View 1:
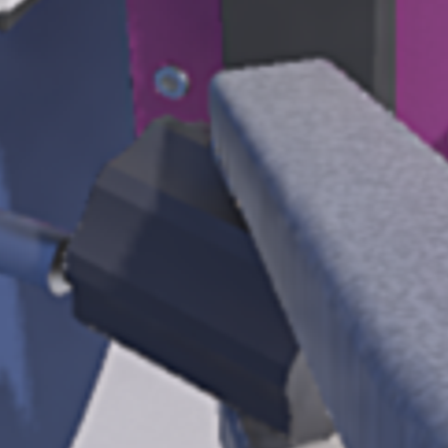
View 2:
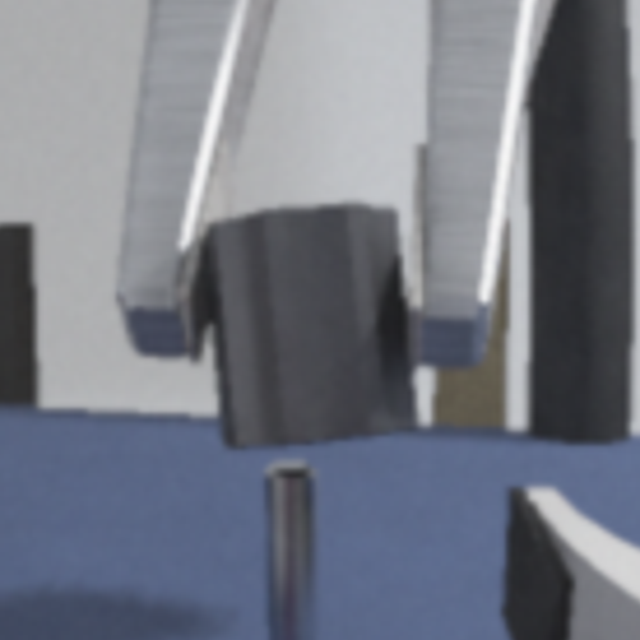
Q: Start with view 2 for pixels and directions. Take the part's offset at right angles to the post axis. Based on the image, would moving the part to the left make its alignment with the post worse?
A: No
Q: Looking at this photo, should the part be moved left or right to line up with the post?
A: It should be moved left.
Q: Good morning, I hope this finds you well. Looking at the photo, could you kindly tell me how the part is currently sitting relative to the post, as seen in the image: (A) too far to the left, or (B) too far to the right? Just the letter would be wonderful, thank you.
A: B
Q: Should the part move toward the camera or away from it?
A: away
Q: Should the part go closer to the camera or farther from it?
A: Farther
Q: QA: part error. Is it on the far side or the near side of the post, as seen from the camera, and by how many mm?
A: Near side, 5 mm
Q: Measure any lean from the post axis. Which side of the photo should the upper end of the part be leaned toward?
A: The right.
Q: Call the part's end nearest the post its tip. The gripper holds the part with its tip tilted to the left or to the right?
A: The tip is tilted to the right.
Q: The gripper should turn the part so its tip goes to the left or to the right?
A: So the tip goes to the left.
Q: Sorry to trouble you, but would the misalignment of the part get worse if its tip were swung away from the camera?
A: No
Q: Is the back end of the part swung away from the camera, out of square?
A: Yes
